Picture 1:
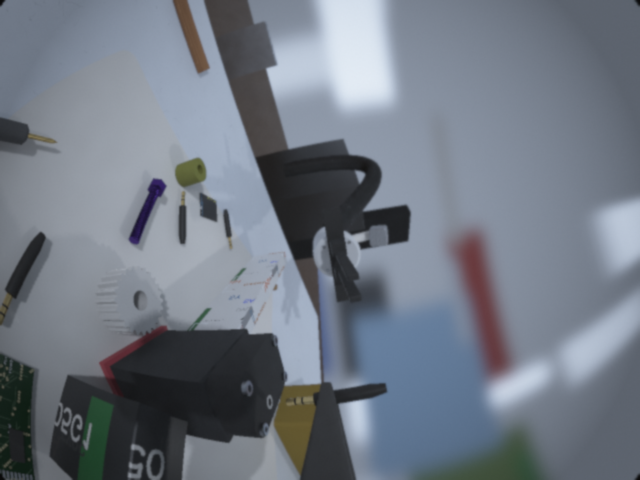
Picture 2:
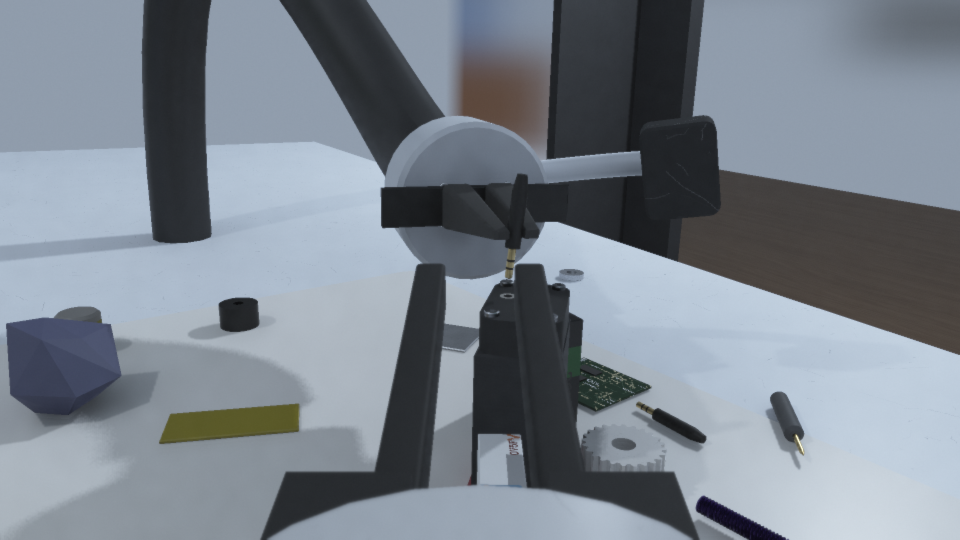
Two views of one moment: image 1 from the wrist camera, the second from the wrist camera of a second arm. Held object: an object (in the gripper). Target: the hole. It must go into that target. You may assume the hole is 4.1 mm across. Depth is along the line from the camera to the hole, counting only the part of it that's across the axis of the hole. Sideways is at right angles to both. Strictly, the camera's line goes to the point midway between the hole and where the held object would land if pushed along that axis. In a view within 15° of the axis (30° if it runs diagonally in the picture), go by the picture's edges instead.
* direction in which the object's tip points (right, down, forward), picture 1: [-0.96, 0.25, 0.14]
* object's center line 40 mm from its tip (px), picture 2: x=520, y=188
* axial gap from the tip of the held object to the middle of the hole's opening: 8 mm
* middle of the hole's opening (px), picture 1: x=269, y=402
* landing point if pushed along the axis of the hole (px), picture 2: x=507, y=296
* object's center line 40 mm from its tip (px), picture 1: x=372, y=390
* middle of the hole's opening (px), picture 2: x=508, y=296
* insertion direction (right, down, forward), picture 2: [-0.02, 0.96, 0.28]
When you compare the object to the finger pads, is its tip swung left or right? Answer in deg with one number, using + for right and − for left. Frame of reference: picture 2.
-5.8
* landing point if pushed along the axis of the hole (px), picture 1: x=269, y=402
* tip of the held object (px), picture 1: x=286, y=402
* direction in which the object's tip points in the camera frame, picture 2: [-0.12, 0.96, 0.26]
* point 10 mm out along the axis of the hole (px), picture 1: x=289, y=401
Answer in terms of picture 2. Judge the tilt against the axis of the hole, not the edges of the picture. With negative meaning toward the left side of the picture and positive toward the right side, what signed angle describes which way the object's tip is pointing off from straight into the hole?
-5.6°
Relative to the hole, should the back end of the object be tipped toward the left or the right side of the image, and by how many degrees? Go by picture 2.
Toward the left side, 5.6 degrees
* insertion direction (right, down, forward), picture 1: [-0.98, 0.17, 0.10]
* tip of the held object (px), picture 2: x=508, y=278
